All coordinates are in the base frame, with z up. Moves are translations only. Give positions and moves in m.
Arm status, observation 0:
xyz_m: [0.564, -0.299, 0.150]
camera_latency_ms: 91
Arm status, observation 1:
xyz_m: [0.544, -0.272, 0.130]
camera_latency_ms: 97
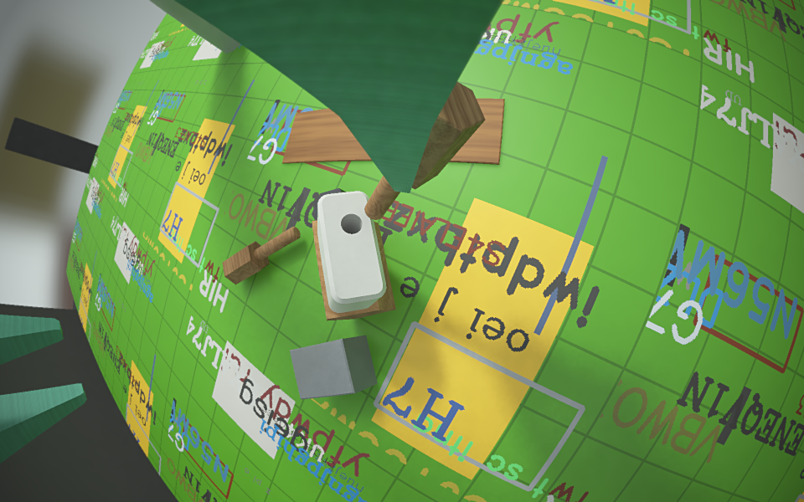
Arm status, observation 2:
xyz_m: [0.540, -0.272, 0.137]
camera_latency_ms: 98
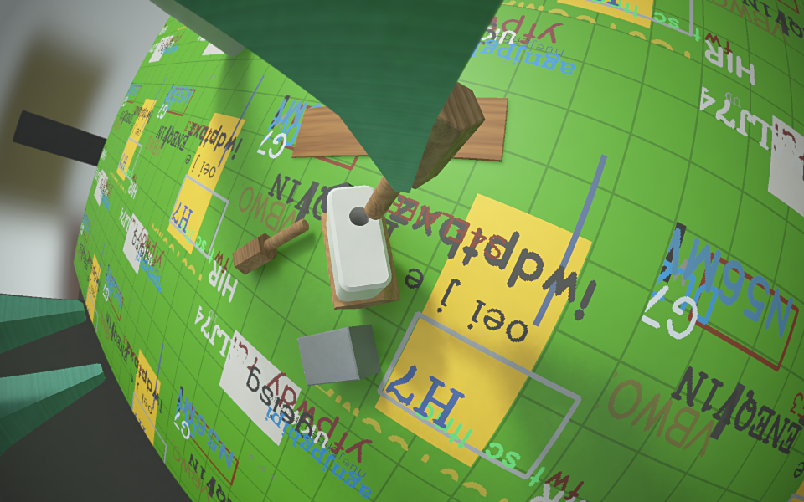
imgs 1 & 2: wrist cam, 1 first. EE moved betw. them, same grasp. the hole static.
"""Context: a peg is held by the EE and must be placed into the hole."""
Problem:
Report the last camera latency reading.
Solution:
98 ms

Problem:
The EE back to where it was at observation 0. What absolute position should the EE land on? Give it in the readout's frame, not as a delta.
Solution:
[0.564, -0.299, 0.150]
